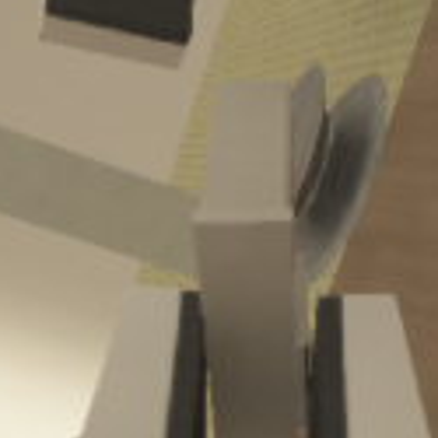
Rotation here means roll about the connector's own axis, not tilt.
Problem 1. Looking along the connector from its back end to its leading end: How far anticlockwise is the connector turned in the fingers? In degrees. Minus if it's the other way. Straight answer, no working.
4

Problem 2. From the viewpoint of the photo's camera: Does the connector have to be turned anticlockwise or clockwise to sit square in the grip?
clockwise
